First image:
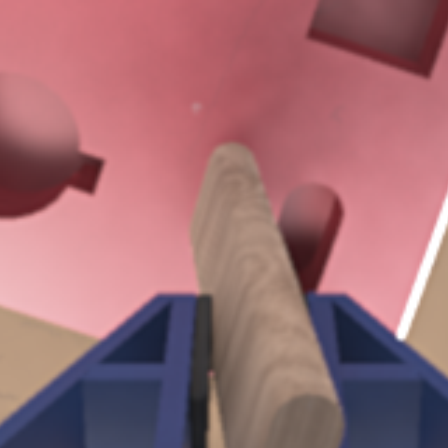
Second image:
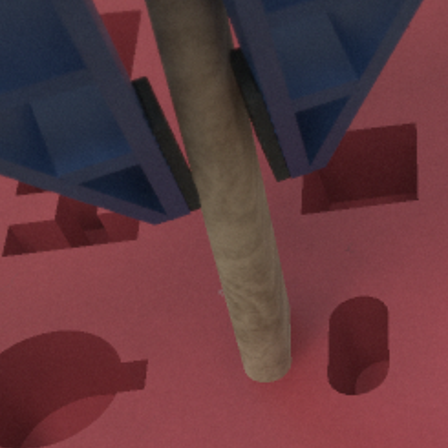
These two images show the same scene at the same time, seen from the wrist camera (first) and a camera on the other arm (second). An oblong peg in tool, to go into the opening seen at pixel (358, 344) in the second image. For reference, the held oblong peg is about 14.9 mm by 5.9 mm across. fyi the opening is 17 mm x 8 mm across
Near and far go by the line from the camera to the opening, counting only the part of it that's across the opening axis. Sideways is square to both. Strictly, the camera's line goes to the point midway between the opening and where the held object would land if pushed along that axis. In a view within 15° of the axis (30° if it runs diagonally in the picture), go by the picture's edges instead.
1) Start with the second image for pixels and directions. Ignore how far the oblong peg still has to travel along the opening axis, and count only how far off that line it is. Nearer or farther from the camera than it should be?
farther
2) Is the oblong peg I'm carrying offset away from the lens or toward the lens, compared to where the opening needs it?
It's offset away from the lens.
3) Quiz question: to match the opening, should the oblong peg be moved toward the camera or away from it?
Toward it
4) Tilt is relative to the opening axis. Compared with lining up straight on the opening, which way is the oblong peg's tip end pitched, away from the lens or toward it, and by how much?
Away from the lens, 6°
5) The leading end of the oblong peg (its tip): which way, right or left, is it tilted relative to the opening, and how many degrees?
Left, 7°
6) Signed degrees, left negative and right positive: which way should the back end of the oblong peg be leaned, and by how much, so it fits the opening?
-7°
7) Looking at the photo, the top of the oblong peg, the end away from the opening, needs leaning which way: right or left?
left
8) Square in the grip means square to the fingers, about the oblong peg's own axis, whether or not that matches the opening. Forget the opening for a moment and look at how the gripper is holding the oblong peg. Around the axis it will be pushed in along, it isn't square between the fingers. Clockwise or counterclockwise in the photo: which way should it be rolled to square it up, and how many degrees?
counterclockwise, 17 degrees
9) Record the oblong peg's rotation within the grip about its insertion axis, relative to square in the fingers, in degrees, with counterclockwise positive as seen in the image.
-17°
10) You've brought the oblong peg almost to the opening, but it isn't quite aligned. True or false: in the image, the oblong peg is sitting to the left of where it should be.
True
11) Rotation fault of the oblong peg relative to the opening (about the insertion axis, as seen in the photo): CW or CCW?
CCW
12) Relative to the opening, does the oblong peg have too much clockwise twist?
No.
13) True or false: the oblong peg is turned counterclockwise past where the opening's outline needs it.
True
